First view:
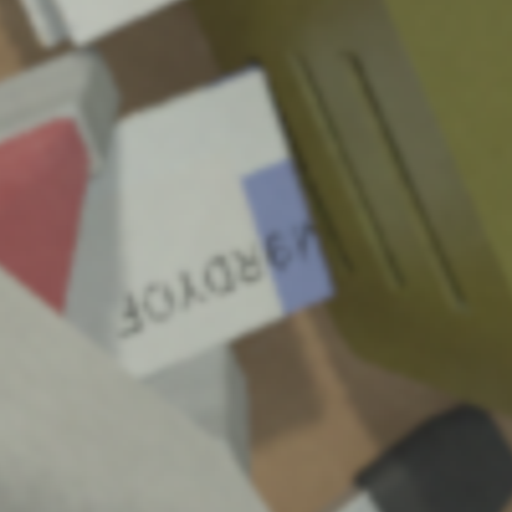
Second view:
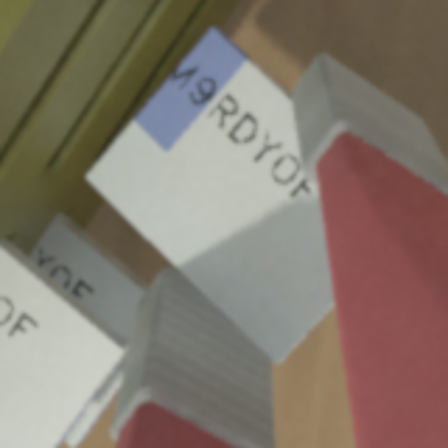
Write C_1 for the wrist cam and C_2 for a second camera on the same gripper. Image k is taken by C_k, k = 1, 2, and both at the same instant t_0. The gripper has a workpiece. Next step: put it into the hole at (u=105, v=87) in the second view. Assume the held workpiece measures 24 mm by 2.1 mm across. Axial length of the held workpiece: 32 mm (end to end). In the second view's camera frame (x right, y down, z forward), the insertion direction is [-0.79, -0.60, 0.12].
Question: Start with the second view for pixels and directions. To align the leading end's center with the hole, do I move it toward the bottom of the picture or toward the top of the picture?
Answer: down
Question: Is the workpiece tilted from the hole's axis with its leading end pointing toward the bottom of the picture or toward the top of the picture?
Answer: up
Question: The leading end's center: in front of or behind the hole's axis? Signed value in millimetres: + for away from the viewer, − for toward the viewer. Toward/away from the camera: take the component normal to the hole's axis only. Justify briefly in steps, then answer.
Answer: The second view: leading end at [150, 102], hole at [105, 87]
The first view: leading end at [293, 181], hole at [348, 175]
Let g be the gap along the axis, d the offset away from the second view's camera, and s the offset downward in the second view
s ≈ -1.9 mm
In the second view it looks 5.1 mm out along the axis: 0.95 g + 0.31 d = 5.1
In the first view it looks -2.0 mm across the axis (down is positive): -0.56 d - 0.83 s = -2.0
Solving: g = 3.3 mm, d = 6.4 mm
So: 6.4
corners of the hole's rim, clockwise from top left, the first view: [292, 60], [302, 59], [405, 290], [393, 287]
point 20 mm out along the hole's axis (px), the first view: [170, 269]
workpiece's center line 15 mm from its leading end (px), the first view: [159, 236]
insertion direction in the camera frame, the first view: [0.86, -0.42, 0.29]
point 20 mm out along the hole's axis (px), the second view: [243, 197]
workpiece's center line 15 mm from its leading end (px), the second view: [241, 189]
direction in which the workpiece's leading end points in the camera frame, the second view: [-0.73, -0.67, 0.11]
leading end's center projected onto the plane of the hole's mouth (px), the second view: [129, 85]
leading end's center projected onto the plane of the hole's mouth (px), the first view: [321, 166]
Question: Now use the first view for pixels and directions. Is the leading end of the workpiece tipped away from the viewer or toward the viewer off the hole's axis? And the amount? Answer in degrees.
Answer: 2° away
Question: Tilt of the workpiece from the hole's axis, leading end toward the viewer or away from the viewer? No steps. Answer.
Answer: away
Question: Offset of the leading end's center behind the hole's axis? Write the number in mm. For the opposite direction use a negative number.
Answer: 6.4
